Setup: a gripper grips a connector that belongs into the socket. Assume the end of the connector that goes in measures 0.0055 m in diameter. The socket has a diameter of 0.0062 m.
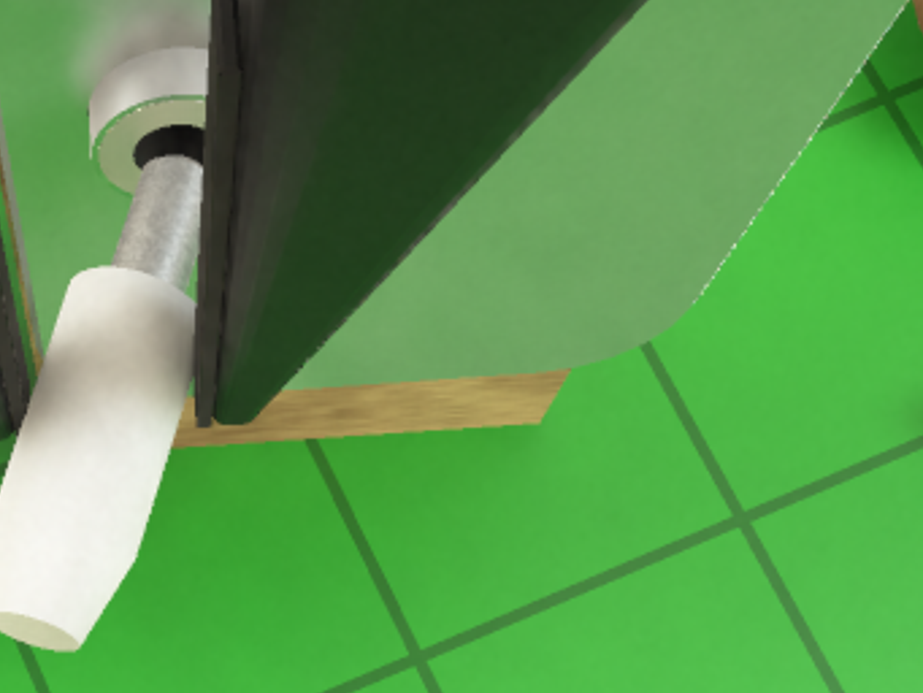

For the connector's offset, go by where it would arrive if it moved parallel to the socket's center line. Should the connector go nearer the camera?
No
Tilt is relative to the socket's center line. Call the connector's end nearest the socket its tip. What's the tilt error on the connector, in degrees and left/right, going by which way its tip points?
20° right
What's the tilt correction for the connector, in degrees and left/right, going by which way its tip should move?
20° left
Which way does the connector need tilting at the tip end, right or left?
Left
